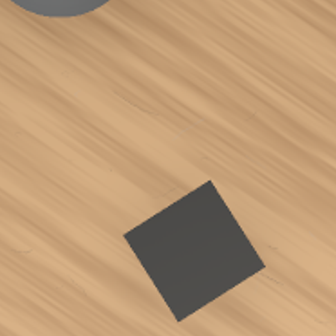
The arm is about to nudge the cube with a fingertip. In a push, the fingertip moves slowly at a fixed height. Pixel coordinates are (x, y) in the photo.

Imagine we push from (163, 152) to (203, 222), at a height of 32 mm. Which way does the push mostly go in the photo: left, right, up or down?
down

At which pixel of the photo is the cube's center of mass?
(196, 253)

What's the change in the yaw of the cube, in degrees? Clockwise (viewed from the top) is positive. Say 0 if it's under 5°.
23
